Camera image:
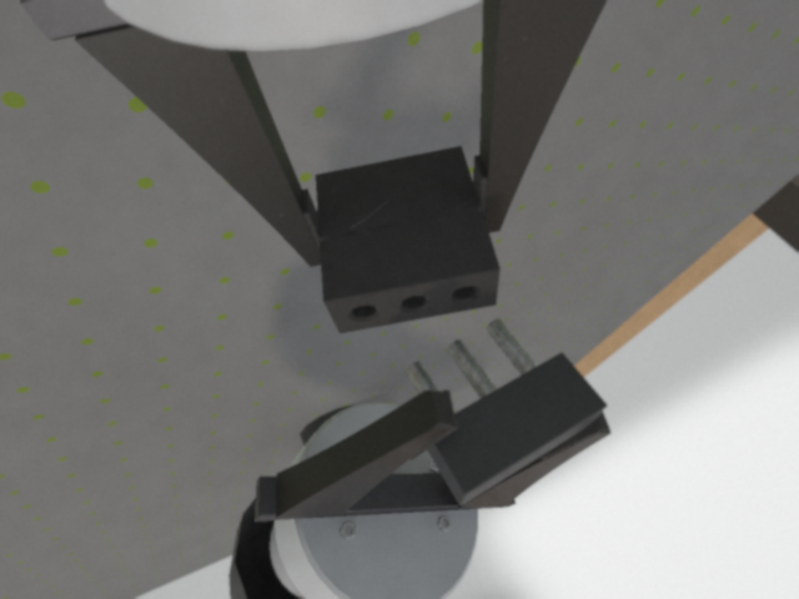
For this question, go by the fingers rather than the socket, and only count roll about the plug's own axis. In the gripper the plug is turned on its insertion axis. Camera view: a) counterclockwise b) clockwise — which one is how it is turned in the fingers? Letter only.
a
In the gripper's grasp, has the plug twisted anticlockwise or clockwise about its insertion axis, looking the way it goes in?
Anticlockwise
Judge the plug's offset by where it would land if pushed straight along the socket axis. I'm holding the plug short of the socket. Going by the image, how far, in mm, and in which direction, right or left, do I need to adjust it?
7 mm, left
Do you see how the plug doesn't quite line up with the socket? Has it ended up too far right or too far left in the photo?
It's ended up too far right.
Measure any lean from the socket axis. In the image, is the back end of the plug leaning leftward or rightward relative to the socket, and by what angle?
Rightward, 21°
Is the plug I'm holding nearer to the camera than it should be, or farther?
It's farther than it should be.
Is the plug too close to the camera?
No.
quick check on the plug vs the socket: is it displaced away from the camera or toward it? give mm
away from the camera, 15 mm
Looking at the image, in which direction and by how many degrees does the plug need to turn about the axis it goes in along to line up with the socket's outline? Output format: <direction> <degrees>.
counterclockwise 6
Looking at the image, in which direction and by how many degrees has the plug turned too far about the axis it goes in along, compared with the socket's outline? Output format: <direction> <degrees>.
clockwise 6
